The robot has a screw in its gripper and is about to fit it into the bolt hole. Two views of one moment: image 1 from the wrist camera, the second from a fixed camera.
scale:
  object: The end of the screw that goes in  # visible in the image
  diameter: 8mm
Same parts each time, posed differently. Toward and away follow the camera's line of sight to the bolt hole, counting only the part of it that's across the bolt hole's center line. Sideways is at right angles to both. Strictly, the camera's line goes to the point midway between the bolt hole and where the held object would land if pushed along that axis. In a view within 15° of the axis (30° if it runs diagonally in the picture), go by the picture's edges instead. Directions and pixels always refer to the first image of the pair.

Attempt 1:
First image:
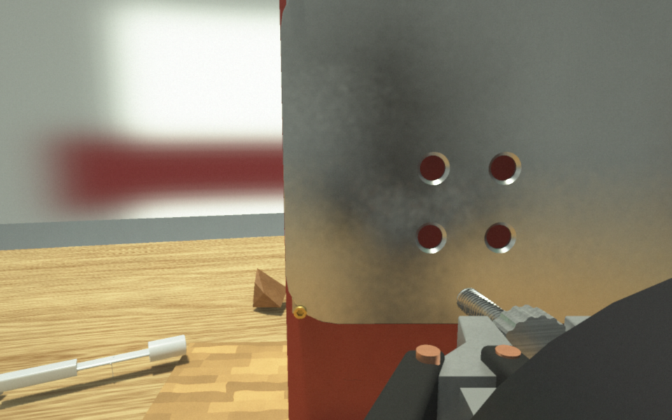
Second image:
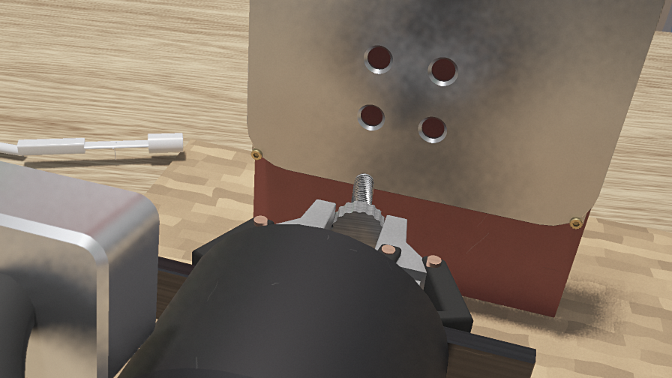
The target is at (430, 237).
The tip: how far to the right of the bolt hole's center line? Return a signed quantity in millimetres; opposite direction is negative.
6

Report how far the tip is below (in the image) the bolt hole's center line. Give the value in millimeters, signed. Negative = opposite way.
12
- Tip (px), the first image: (467, 299)

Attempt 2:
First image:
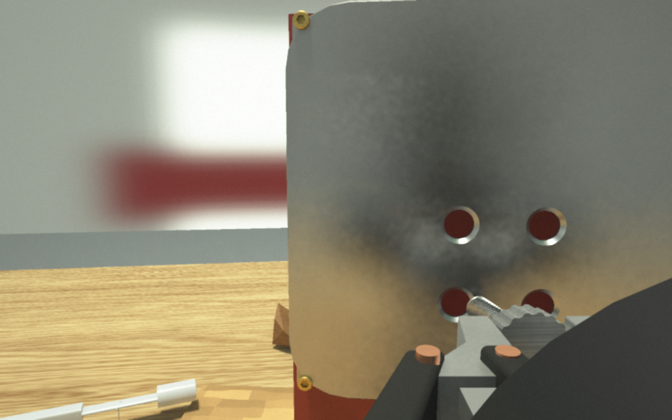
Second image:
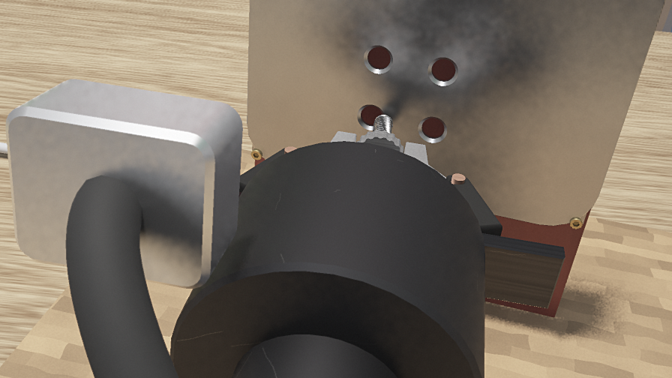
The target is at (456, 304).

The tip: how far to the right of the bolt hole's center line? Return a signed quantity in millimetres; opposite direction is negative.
5
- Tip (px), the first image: (478, 307)
